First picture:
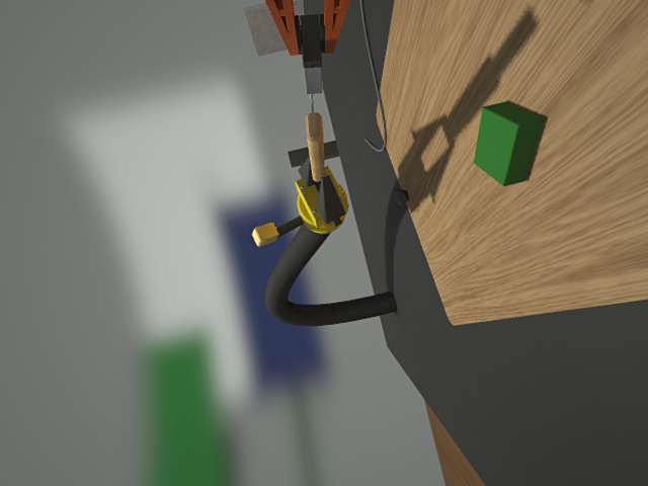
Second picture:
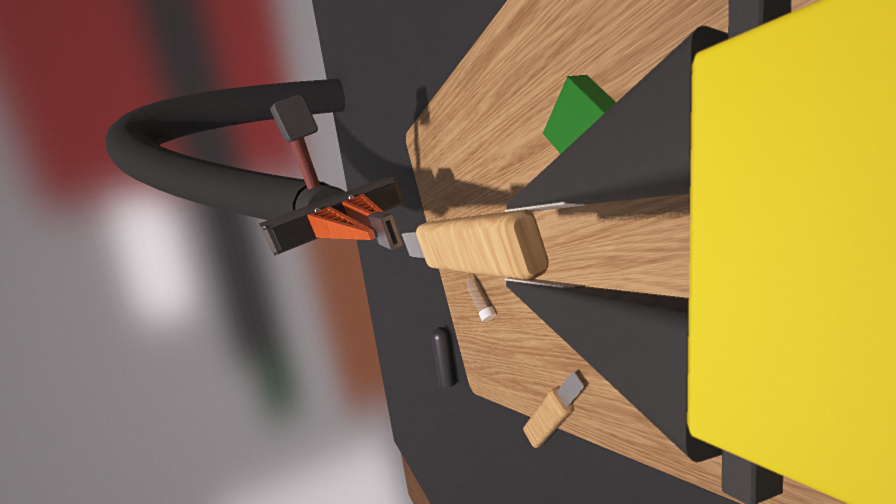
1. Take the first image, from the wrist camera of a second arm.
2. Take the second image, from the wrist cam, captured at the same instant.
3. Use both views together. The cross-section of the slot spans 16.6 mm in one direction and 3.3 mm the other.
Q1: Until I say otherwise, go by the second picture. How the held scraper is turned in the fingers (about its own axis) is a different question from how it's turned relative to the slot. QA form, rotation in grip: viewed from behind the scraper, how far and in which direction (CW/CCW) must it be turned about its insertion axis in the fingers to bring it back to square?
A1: 22° CW
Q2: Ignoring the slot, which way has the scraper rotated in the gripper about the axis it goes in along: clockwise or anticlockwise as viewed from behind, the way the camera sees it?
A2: anticlockwise
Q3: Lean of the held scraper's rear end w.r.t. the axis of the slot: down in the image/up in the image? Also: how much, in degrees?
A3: up, 7°
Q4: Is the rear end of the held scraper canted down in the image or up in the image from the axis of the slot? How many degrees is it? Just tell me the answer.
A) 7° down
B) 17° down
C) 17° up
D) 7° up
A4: D
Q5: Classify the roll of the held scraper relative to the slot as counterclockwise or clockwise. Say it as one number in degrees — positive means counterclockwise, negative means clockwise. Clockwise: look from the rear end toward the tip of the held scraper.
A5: -1
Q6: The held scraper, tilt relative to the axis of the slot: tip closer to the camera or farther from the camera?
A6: farther
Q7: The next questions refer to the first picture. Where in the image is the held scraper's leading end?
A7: (311, 92)
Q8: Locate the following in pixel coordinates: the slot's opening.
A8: (313, 73)
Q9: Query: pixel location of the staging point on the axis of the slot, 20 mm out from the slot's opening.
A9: (314, 92)
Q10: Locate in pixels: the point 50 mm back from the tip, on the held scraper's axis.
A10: (314, 133)
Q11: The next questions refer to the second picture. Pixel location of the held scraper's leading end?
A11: (406, 244)
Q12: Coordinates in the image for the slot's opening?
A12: (391, 232)
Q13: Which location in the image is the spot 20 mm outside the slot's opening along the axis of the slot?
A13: (403, 236)
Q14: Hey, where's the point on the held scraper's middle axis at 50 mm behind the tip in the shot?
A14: (439, 244)
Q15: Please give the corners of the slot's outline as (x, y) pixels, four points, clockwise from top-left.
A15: (385, 221), (389, 219), (398, 243), (393, 244)
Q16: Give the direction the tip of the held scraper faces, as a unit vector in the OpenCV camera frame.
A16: [-0.42, -0.02, 0.91]
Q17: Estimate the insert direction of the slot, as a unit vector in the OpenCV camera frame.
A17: [-0.46, -0.16, 0.87]
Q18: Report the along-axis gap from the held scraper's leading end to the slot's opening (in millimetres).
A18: 27 mm
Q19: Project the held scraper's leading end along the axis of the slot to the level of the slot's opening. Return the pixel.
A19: (390, 238)
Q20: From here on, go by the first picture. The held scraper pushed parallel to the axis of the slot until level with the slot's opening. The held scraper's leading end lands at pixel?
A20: (309, 67)
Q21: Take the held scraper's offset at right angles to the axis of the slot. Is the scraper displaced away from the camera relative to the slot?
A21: Yes
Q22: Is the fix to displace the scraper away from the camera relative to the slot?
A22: No
